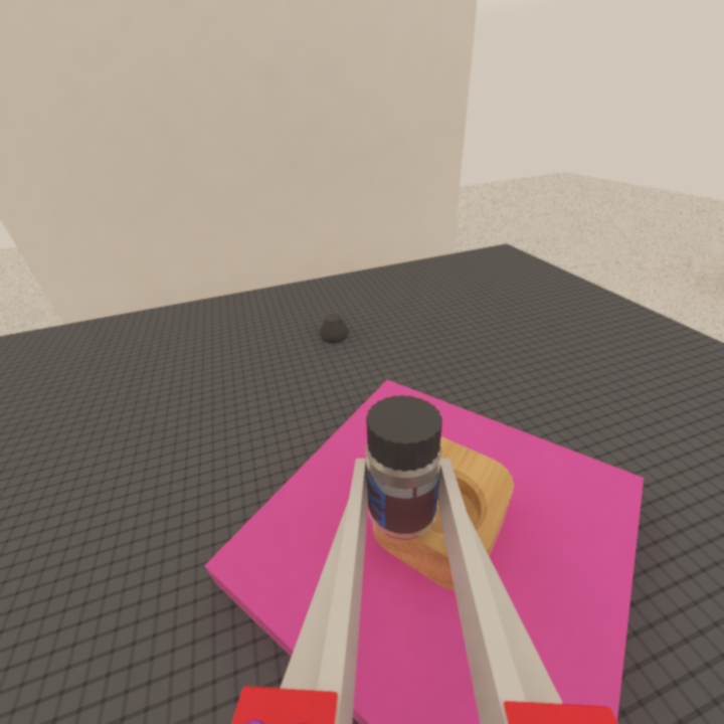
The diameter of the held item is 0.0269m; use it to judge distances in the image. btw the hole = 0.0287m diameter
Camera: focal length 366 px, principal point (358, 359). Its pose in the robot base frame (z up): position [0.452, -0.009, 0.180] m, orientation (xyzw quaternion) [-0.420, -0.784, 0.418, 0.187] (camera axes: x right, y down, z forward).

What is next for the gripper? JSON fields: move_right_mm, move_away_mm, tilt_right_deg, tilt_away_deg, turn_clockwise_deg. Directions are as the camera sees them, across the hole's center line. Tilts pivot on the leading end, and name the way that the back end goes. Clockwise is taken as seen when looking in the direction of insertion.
{"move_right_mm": 17.5, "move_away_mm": 10.4, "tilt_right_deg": 1, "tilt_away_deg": -6, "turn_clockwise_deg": 0}

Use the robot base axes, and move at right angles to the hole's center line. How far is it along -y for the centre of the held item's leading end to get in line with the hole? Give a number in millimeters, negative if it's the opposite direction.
-12.0

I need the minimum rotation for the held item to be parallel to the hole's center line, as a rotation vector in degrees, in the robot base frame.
[-3, 5, 0]

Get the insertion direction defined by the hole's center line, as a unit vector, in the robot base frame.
[0.00, 0.00, -1.00]

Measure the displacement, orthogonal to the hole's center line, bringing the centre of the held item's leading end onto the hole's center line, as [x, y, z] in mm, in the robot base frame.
[-16.4, 12.0, 0.0]

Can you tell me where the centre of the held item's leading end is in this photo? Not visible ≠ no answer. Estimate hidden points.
(401, 512)

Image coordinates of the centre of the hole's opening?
(446, 499)

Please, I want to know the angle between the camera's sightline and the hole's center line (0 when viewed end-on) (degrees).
34°

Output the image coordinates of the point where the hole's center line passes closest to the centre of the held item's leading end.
(446, 496)

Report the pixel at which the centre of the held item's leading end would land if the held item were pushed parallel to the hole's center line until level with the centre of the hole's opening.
(401, 515)
